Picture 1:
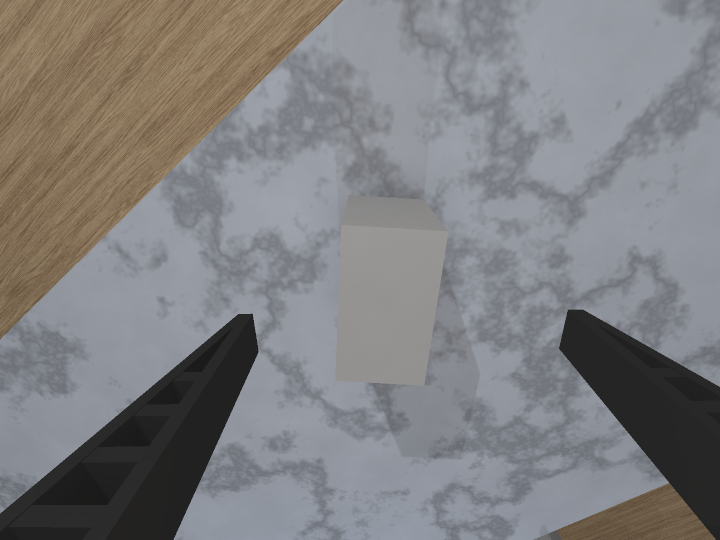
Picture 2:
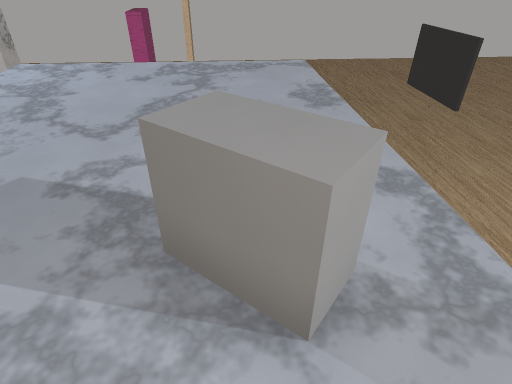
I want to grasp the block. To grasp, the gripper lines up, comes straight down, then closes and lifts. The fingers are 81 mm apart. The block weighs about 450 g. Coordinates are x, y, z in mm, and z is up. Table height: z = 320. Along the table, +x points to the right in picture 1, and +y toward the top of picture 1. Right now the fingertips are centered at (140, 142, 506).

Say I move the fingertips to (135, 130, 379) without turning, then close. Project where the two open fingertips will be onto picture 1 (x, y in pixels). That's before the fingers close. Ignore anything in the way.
(309, 236) and (441, 234)

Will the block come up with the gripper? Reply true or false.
true

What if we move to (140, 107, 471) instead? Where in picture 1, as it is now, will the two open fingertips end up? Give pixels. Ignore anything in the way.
(291, 359) and (497, 357)

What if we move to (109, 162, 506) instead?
(120, 260) and (450, 255)

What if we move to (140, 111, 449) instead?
(301, 322) and (481, 320)

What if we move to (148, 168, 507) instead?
(274, 240) and (624, 234)

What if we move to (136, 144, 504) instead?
(242, 323) and (545, 319)

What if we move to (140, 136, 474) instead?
(283, 298) and (512, 295)
